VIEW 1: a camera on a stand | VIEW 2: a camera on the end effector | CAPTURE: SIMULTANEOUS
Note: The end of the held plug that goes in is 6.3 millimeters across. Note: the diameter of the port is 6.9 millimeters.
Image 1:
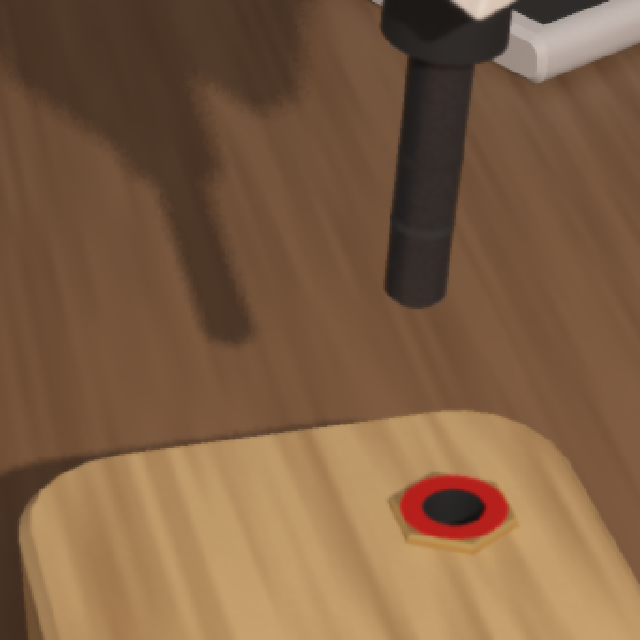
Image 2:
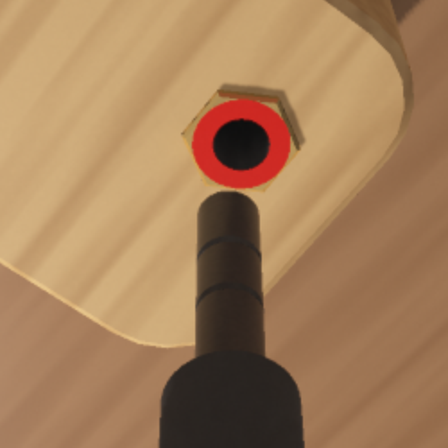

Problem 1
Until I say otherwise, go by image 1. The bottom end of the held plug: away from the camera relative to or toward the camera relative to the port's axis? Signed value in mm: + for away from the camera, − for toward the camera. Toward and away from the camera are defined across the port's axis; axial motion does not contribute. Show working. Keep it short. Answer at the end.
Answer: Image 1: tip at (413, 296), port at (454, 507)
Image 2: tip at (228, 211), port at (241, 144)
Let g be the gap along the axis, d the offset away from image 1's camera, and s the offset to the right in image 1
s ≈ -4.9 mm
In image 1 it looks 21.3 mm out along the axis: 0.8 g + 0.59 d + 0.01 s = 21.3
In image 2 it looks -1.6 mm across the axis (right is positive): 0.84 d + 0.55 s = -1.6
Solving: g = 25.7 mm, d = 1.3 mm
Answer: 1.3
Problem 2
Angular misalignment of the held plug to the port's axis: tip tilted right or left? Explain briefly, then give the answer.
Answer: Tip at (413, 296)
30 mm back along its center line: (444, 32)
If it were straight, that would be at (420, 22)
The difference has a component of 24.3 px right
At about 10.71 px/mm, that's 24.3 / 10.71 = 2.3 mm
Its tail end leans asin(2.3 / 30) = 4° that way, so its tip points left
Answer: Left
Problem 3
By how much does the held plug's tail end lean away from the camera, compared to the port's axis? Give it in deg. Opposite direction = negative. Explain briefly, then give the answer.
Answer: Tip at (413, 296)
30 mm back along its center line: (444, 32)
If it were straight, that would be at (420, 22)
The difference has a component of 7.4 px toward the camera
At about 4.56 px/mm, that's 7.4 / 4.56 = 1.6 mm
Its tail end leans asin(1.6 / 30) = 3° that way, so its tip points away from the camera
Answer: -3
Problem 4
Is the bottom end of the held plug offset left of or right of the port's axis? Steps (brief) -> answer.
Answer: Tip at (413, 296), port at (454, 507)
Gap along the axis ≈ 25.6 mm
Pushed straight in, it lands at (408, 498)
Its miss has a component of 45.5 px left
Scale that way ≈ 9.29 px/mm
Offset = 45.5 / 9.29 = 4.9 mm
Answer: Left
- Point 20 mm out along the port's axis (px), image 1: (460, 351)
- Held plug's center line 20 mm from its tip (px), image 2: (229, 332)
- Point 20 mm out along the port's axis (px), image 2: (244, 225)
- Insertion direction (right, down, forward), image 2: [-0.01, -0.50, 0.87]
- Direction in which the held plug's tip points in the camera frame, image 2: [-0.01, -0.57, 0.82]
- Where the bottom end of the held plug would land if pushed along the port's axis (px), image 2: (226, 108)
